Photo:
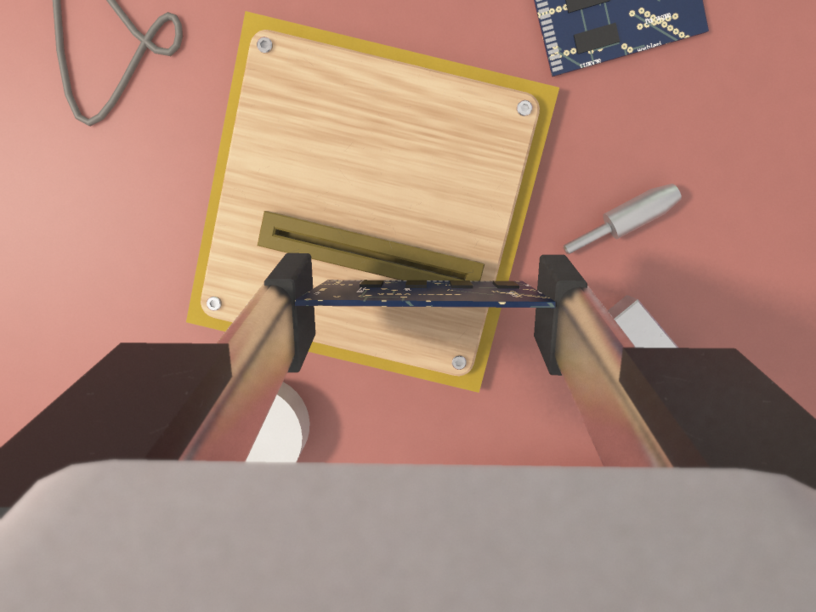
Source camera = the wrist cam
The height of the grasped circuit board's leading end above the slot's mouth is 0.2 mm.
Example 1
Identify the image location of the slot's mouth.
x=370, y=254
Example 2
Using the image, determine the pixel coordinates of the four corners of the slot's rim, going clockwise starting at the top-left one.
x=278, y=229, x=464, y=274, x=462, y=280, x=276, y=235
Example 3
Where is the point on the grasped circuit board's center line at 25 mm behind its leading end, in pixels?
x=424, y=290
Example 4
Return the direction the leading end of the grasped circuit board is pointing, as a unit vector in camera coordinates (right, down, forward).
[0.03, -0.14, 0.99]
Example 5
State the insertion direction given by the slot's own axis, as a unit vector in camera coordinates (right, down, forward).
[0.03, -0.14, 0.99]
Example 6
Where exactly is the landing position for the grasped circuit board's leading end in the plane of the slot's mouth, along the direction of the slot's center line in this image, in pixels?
x=424, y=282
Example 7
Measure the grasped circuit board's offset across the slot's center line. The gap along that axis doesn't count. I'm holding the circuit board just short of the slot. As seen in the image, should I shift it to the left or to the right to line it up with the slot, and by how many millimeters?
To the left, 18.6 mm
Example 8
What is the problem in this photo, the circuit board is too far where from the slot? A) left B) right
B
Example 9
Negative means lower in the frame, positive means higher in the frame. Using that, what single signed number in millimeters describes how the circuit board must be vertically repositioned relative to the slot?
+9.5 mm
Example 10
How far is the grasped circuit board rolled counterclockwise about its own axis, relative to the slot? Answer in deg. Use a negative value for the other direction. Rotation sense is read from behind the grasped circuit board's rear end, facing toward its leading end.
13.2
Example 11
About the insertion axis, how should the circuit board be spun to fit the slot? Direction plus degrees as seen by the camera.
CW 13.2°
